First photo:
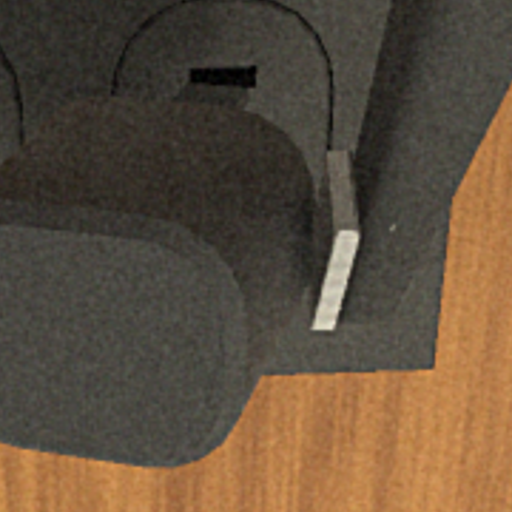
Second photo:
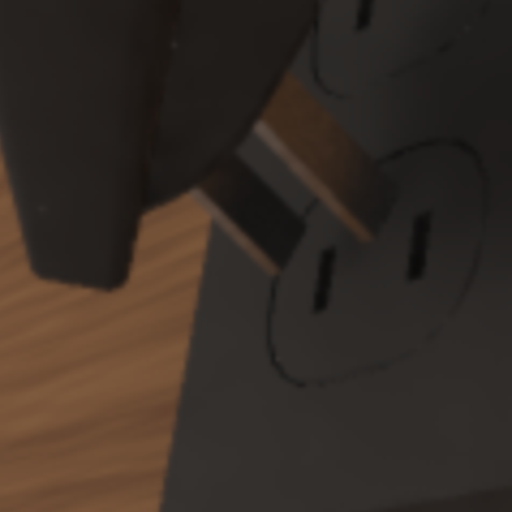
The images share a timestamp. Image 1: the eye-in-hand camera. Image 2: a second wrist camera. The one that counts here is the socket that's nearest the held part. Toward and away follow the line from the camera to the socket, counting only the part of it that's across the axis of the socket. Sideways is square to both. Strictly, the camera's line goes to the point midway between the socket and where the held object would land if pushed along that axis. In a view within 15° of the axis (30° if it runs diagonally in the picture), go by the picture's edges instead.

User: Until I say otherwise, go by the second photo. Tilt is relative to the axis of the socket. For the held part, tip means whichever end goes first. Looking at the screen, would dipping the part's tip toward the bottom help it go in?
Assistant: No
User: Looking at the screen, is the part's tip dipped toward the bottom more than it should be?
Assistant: Yes
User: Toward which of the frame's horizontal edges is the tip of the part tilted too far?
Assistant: Toward the bottom edge
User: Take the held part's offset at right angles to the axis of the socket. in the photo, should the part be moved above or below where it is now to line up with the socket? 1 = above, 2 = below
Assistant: 2
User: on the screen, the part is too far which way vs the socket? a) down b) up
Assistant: b
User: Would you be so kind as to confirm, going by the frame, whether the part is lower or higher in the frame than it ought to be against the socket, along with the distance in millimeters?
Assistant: Higher, 0.8 mm
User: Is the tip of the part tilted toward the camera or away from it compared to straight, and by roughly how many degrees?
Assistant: Toward the camera, 11°
